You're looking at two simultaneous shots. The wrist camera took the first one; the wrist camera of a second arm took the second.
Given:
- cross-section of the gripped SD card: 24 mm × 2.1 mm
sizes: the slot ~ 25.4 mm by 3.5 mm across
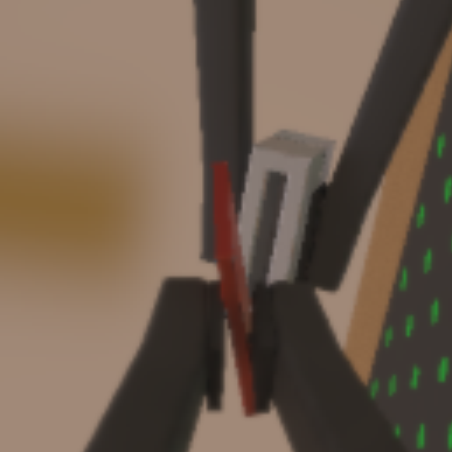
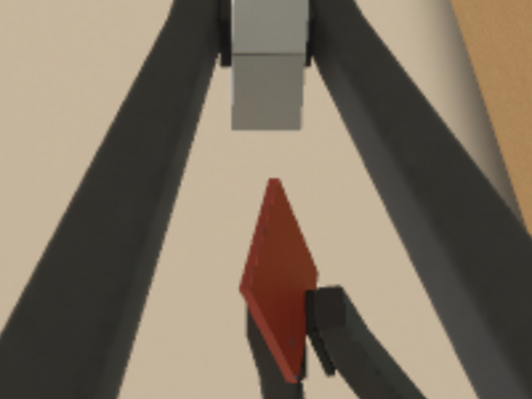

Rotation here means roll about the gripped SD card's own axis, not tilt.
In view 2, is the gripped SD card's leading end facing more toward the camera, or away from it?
toward
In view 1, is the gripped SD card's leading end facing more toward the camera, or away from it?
away
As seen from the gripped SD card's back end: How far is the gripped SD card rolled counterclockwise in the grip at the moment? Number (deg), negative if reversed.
+12.5
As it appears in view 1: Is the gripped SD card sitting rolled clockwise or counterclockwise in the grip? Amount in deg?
counterclockwise, 12.5°
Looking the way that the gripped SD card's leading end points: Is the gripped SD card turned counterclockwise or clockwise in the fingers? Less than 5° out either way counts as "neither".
counterclockwise
